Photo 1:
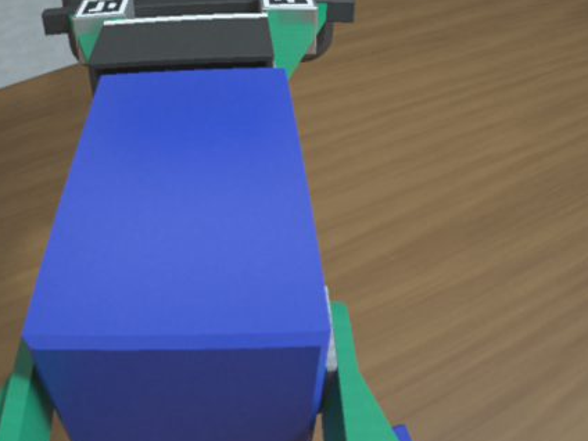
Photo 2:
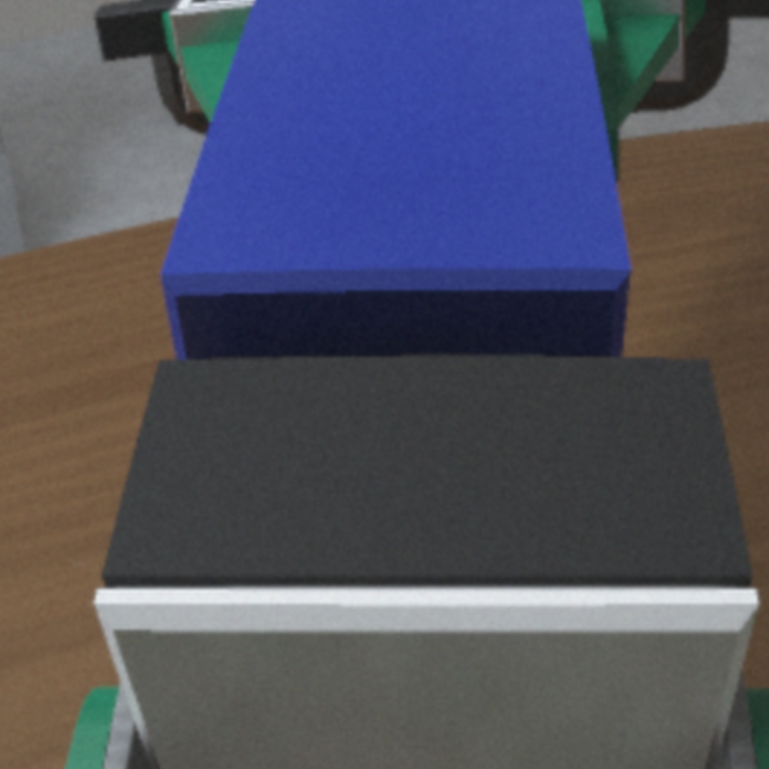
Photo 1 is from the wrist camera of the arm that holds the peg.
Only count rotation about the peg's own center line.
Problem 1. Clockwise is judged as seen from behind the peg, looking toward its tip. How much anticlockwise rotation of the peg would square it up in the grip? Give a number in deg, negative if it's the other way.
-4

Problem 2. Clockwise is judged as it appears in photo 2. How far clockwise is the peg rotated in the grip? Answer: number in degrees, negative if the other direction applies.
+4

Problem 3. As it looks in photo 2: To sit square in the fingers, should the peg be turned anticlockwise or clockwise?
anticlockwise

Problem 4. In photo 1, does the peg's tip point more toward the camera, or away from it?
away
